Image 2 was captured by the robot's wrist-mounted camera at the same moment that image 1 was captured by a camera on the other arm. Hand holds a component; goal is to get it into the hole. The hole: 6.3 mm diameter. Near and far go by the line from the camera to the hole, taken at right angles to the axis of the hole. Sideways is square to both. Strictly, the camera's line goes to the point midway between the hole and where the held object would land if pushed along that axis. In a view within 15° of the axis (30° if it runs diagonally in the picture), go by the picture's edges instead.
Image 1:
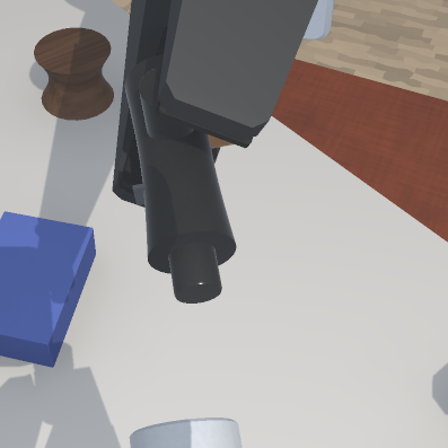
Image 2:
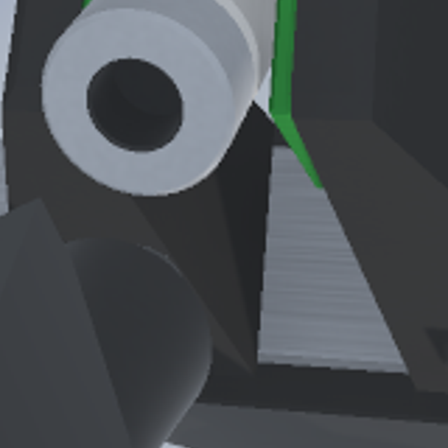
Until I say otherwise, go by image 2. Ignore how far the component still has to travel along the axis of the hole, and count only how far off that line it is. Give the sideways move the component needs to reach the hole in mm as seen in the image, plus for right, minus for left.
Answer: -6.2 mm

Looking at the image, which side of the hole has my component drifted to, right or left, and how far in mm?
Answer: Right, 6.2 mm

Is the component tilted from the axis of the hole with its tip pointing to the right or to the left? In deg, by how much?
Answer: right, 2.6°

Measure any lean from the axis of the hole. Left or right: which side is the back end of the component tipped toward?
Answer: Left

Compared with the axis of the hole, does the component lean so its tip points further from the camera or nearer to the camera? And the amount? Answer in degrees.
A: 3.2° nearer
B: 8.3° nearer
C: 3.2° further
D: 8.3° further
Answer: C

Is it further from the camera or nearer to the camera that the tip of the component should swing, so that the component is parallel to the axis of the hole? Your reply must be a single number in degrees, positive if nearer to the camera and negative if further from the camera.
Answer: 3.2

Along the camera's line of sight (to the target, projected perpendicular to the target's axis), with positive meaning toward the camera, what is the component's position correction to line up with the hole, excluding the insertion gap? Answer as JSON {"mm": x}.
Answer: {"mm": 2.0}
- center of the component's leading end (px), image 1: (198, 294)
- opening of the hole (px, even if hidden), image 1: (183, 428)
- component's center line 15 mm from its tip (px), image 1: (181, 193)
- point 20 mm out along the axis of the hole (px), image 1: (163, 278)
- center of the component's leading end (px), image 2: (140, 291)
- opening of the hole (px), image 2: (134, 105)
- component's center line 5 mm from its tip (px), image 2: (115, 329)
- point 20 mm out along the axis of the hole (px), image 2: (39, 245)
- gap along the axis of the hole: 15.3 mm
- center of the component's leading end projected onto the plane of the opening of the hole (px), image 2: (201, 178)
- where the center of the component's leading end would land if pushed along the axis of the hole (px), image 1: (217, 417)

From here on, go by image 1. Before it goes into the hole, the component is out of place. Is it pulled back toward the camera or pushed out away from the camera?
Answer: Pulled back

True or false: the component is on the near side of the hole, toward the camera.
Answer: True
